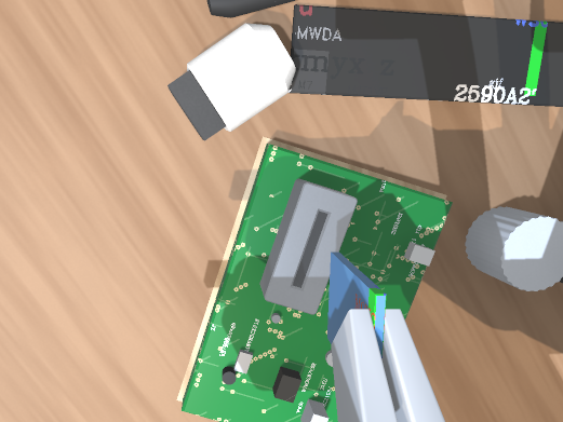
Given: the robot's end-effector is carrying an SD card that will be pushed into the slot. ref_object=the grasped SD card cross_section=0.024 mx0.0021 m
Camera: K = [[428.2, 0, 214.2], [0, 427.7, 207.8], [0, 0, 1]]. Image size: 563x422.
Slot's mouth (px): [310, 250]
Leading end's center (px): [332, 295]
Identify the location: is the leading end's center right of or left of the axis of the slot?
Right
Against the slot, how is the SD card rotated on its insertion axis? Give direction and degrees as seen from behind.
Anticlockwise 17°
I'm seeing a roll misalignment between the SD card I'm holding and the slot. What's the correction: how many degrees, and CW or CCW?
17° CW
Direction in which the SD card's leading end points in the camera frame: [0.00, -0.16, 0.99]
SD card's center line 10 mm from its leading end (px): [343, 309]
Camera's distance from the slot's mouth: 13.6 cm
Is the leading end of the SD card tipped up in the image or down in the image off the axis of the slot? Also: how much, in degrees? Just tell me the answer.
0°
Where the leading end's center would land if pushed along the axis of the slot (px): [316, 273]
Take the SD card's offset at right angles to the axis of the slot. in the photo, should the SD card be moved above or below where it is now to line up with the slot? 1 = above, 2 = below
1
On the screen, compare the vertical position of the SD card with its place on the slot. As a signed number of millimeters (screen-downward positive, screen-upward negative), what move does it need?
-7.4 mm
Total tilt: 0°
